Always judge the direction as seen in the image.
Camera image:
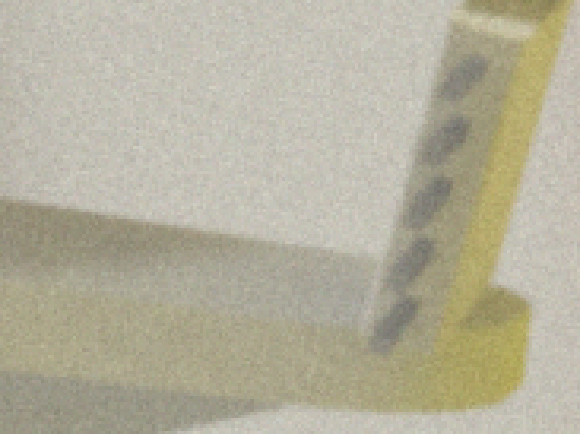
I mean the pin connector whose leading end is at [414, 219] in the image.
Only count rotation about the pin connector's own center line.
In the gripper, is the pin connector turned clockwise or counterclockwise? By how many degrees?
10° clockwise
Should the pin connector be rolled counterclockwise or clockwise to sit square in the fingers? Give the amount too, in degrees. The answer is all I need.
10° counterclockwise
